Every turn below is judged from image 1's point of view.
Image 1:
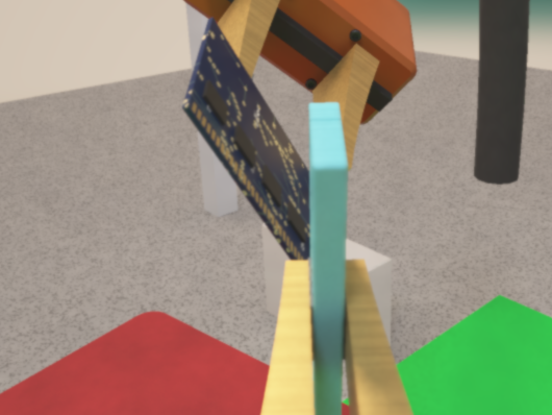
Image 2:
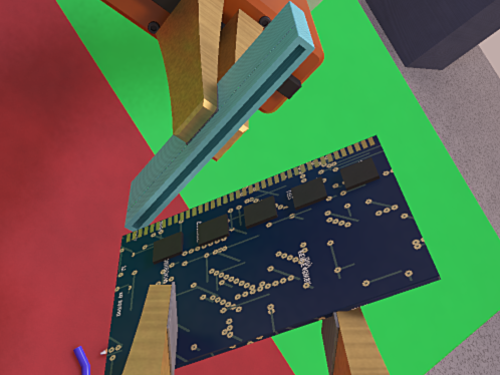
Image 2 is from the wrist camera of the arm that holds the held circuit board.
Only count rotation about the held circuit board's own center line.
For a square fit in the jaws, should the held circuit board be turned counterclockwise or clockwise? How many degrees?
Counterclockwise, 24.8°
